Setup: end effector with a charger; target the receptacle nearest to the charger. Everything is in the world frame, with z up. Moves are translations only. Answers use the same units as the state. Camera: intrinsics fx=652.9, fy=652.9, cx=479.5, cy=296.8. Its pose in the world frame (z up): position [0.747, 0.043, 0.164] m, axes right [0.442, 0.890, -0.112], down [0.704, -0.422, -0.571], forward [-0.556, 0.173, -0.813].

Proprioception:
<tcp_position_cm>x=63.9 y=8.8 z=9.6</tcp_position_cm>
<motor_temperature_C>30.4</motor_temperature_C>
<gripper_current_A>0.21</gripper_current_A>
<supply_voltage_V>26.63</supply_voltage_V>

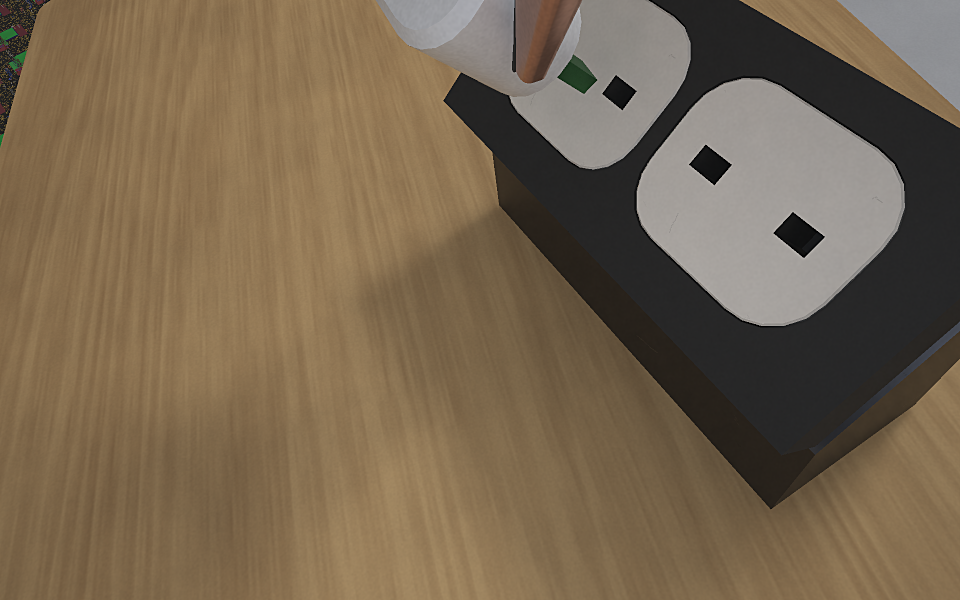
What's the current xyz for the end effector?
x=63.9 y=8.8 z=9.6
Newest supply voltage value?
26.63 V
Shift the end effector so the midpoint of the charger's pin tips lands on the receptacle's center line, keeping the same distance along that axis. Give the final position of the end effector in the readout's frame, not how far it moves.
x=64.5 y=8.8 z=9.6
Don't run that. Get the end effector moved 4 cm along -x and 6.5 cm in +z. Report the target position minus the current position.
x=-4.0 y=0.0 z=6.5
